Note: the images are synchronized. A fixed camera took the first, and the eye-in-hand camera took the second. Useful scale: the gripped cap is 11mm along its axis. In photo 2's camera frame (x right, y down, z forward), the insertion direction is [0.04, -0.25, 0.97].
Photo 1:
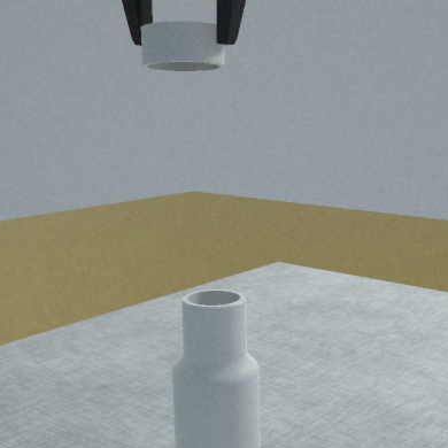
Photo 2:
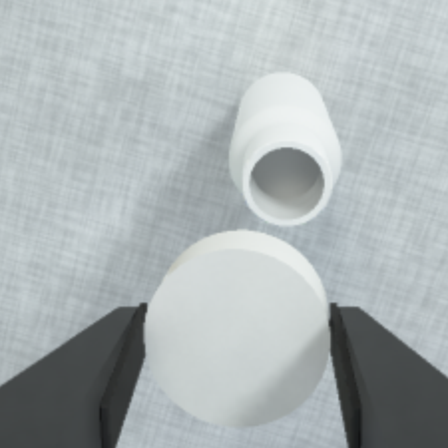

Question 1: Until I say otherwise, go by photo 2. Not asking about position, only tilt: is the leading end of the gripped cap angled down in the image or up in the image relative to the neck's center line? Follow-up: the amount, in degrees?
5 deg down
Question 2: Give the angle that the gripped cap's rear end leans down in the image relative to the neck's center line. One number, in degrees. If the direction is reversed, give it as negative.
-5
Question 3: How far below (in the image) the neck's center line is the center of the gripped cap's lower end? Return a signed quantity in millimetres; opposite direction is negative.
+0.8
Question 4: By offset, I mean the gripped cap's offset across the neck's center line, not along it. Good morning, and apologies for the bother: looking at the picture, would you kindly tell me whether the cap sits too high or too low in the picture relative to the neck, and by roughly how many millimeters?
Too low, by 0.8 mm
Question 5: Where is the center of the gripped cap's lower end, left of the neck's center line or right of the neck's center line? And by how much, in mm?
7.9 mm left
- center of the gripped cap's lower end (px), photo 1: (183, 66)
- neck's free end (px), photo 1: (213, 297)
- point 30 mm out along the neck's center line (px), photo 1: (211, 209)
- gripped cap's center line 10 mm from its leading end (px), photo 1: (182, 33)
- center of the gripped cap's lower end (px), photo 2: (242, 312)
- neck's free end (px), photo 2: (286, 184)
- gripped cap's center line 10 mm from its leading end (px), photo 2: (237, 336)
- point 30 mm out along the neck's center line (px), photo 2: (289, 221)
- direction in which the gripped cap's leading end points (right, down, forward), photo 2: [0.08, -0.17, 0.98]
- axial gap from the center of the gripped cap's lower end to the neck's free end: 74.8 mm
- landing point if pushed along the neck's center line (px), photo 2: (253, 187)
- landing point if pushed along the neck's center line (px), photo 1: (191, 296)
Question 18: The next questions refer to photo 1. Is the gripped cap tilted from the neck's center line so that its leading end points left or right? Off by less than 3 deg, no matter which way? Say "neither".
neither
